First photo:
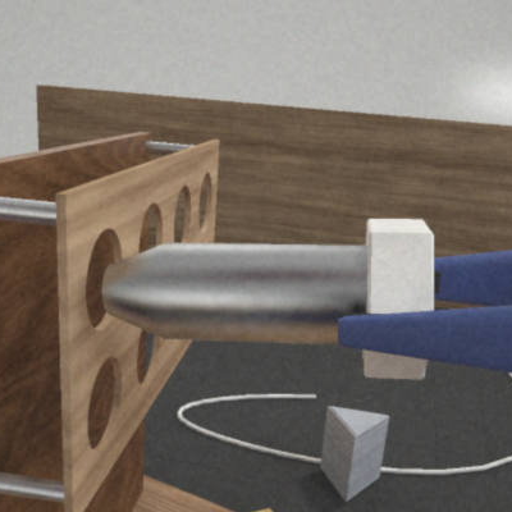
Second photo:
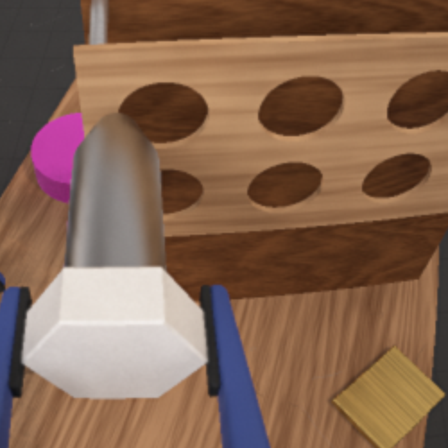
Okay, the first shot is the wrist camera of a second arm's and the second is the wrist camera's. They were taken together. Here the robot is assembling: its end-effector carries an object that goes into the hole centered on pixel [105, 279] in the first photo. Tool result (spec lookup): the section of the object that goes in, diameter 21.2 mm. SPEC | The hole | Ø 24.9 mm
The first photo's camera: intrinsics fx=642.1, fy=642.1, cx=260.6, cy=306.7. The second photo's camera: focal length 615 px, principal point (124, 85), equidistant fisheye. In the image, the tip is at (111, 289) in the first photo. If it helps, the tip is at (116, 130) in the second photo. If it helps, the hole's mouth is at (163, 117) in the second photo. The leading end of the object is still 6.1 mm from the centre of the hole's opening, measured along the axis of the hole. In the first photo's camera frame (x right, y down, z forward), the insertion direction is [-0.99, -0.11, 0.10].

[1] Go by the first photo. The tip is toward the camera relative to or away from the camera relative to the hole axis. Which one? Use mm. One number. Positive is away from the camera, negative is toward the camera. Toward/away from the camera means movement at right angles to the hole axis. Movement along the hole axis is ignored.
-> -12.5
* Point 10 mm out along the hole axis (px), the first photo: (145, 284)
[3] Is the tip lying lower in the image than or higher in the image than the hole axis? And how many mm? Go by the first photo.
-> 2.2 mm lower
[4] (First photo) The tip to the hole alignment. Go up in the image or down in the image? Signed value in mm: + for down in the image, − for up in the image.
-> -2.2
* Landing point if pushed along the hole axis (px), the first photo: (85, 286)
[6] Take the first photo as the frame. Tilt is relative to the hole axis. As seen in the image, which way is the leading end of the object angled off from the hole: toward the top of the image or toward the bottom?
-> bottom
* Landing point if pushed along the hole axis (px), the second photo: (116, 114)
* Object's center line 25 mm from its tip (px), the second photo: (115, 199)
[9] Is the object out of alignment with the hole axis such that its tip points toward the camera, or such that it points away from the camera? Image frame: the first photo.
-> Away
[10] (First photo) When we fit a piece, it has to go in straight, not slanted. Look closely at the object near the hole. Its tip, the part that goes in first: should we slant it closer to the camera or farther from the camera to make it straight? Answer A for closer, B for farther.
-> A
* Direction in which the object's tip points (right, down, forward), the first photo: [-0.99, -0.03, 0.13]
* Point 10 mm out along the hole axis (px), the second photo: (165, 143)
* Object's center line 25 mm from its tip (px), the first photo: (221, 292)
